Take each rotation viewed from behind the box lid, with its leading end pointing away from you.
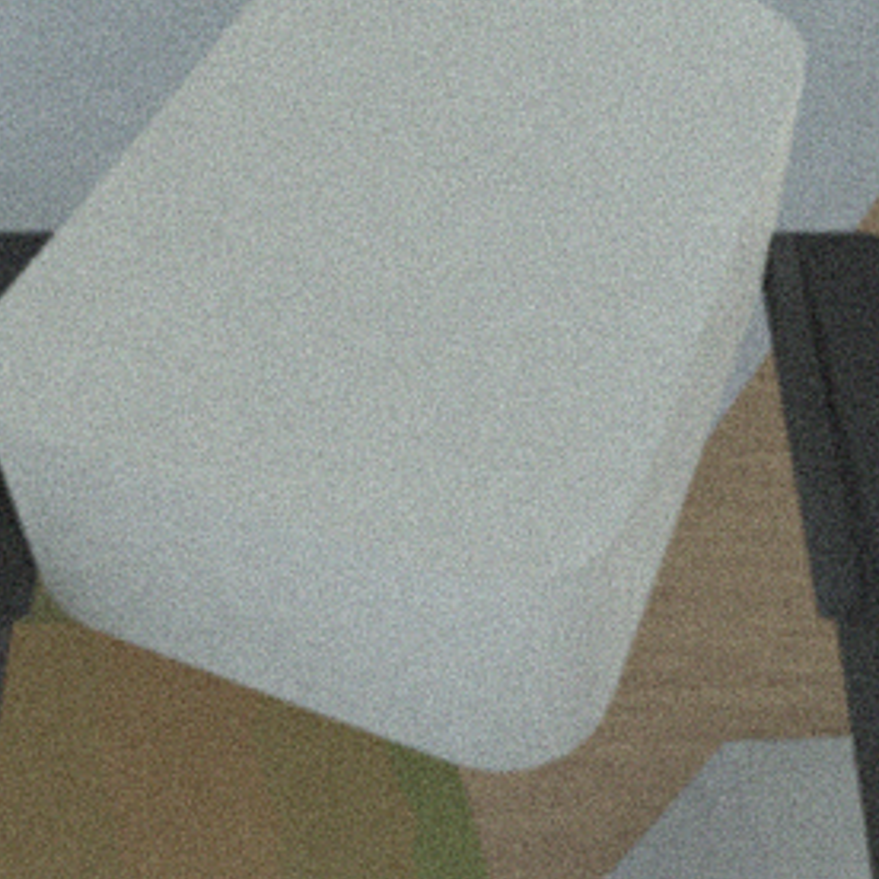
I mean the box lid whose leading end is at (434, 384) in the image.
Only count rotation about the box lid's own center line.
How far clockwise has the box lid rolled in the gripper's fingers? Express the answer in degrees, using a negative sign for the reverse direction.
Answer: 23
